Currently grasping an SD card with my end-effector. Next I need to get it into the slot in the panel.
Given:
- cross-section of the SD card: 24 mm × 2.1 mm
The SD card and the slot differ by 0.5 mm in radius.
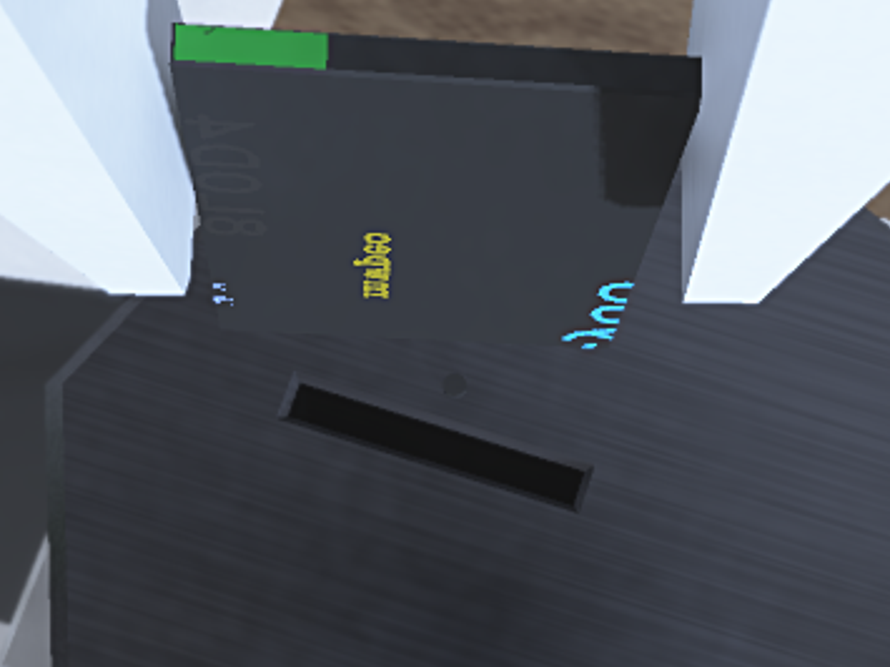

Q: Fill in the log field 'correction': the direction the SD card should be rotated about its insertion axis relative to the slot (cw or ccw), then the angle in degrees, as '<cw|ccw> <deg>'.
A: cw 17
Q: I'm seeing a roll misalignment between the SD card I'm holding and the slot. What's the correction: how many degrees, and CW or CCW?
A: 17° CW
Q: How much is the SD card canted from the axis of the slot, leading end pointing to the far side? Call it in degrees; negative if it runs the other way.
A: 2
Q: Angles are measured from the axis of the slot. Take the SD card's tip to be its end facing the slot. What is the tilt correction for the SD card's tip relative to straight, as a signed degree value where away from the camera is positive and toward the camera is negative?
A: -2°
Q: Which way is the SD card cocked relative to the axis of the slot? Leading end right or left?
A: left
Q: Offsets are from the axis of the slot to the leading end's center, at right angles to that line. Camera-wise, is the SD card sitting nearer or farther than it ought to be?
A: nearer
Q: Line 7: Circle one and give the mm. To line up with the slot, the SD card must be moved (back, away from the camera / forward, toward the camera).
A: Back, away from the camera, 5.2 mm
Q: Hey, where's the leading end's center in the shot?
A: (416, 324)
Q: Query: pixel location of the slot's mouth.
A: (435, 441)
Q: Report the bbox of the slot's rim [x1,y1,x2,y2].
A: [286, 379, 585, 503]
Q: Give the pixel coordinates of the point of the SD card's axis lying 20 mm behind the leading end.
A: (429, 179)
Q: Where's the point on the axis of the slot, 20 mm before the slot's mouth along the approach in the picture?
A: (421, 349)
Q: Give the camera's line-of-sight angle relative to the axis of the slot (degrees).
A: 19 degrees
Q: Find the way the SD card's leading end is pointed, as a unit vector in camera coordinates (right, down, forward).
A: [-0.10, 0.19, 0.98]
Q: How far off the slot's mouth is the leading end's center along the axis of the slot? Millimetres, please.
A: 36.8 mm
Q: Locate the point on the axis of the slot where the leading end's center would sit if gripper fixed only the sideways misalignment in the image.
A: (406, 247)
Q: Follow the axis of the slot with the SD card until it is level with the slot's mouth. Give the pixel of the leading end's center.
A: (442, 501)
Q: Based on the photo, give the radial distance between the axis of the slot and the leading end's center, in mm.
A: 5.2 mm
